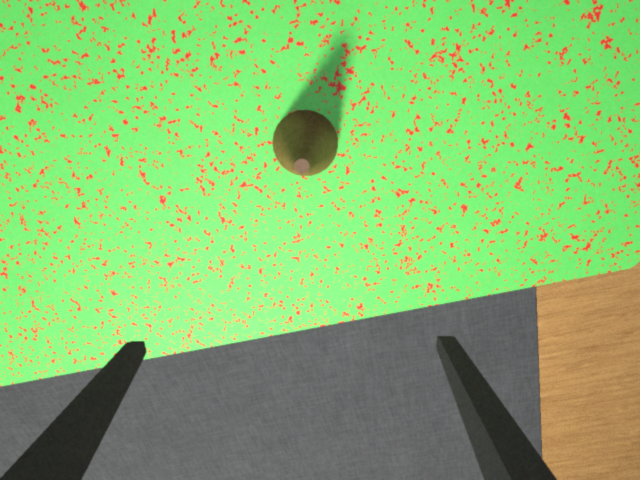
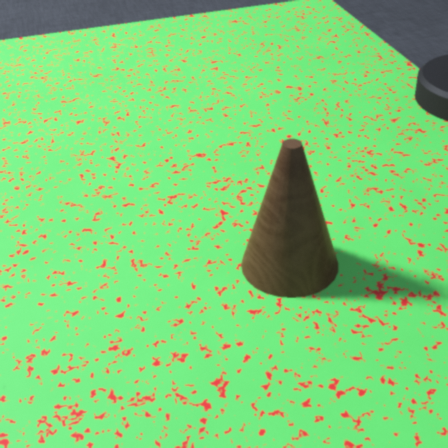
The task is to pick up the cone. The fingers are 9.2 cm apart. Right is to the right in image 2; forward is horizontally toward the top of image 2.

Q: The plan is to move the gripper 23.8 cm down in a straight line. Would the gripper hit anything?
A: Yes.
